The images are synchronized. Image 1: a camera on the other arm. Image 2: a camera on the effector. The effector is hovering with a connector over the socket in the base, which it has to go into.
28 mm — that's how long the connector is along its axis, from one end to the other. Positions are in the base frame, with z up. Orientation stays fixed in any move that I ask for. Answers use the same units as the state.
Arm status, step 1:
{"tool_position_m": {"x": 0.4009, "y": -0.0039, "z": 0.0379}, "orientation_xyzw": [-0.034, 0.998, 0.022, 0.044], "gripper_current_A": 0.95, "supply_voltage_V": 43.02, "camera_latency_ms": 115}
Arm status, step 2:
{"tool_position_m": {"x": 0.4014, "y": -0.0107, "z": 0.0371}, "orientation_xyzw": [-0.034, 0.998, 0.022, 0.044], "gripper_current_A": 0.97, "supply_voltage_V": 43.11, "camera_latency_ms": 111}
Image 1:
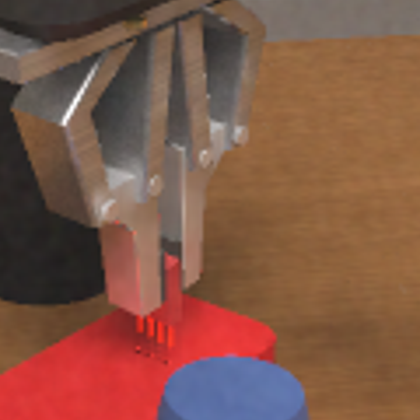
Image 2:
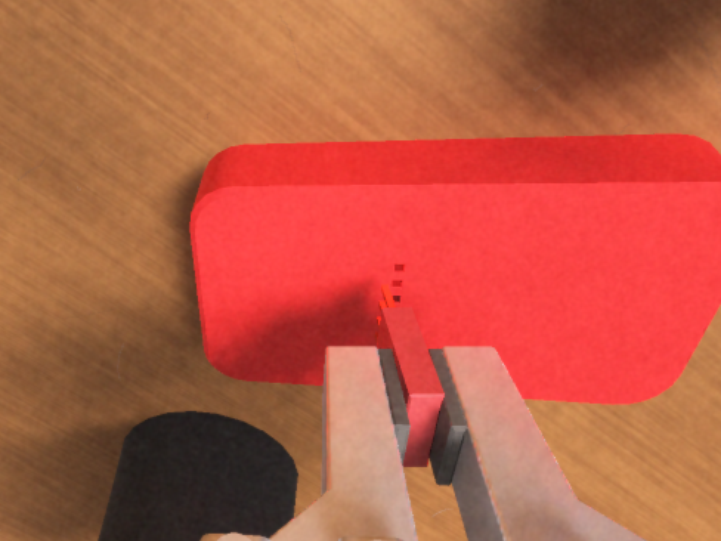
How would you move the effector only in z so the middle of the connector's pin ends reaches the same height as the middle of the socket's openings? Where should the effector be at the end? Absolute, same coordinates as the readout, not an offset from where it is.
{"x": 0.4014, "y": -0.0107, "z": 0.0329}
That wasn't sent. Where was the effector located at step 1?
{"x": 0.4009, "y": -0.0039, "z": 0.0379}
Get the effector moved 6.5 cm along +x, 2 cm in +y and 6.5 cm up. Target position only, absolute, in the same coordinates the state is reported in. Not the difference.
{"x": 0.4664, "y": 0.0093, "z": 0.1021}
